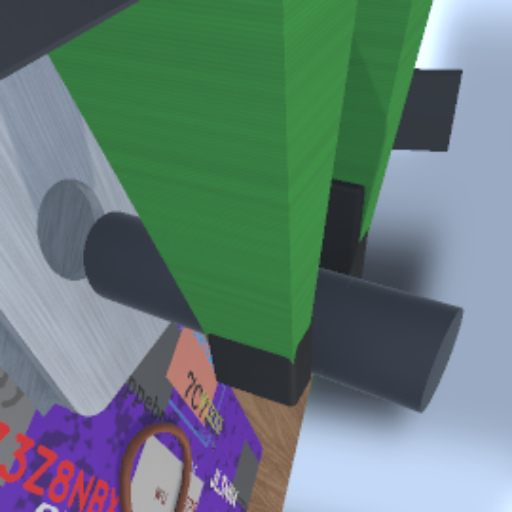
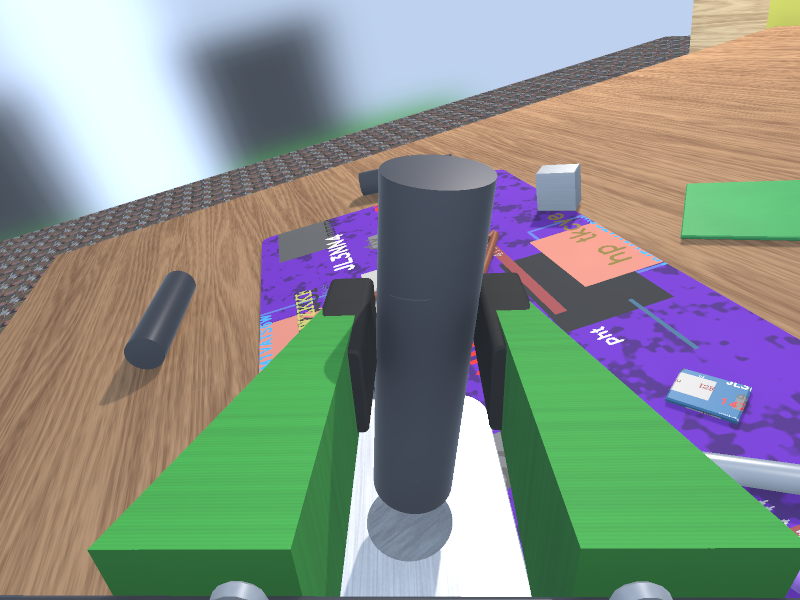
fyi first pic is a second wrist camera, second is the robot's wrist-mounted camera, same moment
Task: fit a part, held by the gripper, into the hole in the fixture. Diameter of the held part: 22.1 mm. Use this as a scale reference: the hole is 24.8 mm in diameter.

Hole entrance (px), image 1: [75, 232]
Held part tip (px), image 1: [116, 257]
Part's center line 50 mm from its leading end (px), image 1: [281, 310]
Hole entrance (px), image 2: [409, 519]
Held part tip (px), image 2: [412, 478]
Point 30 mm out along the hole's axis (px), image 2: [404, 447]
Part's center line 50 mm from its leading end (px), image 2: [424, 334]
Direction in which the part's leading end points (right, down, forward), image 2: [-0.03, 0.85, 0.53]
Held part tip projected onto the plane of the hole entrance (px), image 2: [414, 508]
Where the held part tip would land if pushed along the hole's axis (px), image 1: [77, 247]
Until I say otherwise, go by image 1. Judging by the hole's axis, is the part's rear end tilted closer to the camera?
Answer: Yes
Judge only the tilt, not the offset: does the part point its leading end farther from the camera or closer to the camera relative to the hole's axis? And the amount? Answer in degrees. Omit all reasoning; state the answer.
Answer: Farther, 4°
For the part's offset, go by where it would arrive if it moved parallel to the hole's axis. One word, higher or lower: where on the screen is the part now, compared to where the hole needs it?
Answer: lower
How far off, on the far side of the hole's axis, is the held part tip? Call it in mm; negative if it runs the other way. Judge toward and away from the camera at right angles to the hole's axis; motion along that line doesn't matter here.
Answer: +1.3
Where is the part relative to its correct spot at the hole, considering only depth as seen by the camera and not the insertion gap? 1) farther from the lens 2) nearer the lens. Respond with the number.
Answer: 1
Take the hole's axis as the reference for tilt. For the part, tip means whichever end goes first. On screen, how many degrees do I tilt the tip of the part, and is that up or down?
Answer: 3°, down
